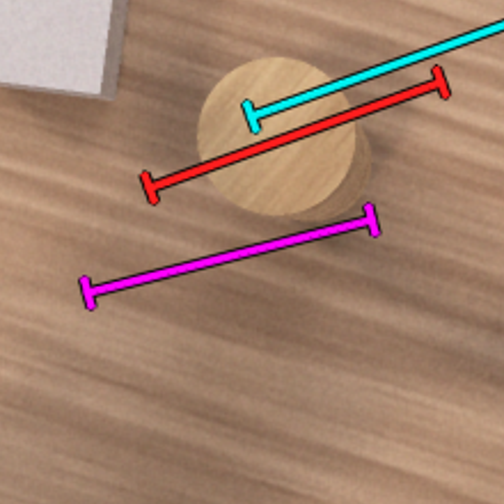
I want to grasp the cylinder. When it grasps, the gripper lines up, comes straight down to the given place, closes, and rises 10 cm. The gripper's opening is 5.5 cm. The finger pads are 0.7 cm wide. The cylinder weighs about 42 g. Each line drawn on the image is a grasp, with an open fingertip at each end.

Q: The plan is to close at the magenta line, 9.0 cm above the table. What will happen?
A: A finger catches its edge, and pushes it aside.
